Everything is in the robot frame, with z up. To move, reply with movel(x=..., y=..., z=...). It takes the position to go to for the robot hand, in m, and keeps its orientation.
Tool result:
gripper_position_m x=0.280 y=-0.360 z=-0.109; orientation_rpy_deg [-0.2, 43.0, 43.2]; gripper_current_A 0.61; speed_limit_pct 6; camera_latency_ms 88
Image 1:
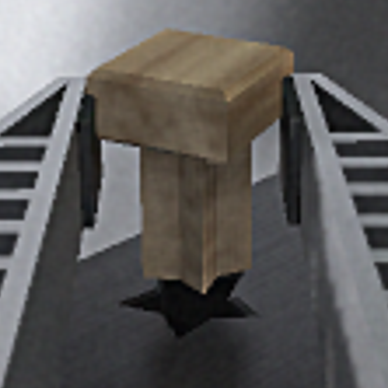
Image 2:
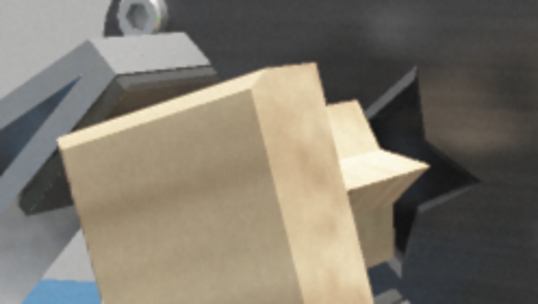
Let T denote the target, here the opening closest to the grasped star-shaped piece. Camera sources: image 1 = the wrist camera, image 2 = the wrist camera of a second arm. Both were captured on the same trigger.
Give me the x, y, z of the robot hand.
x=0.280 y=-0.360 z=-0.109
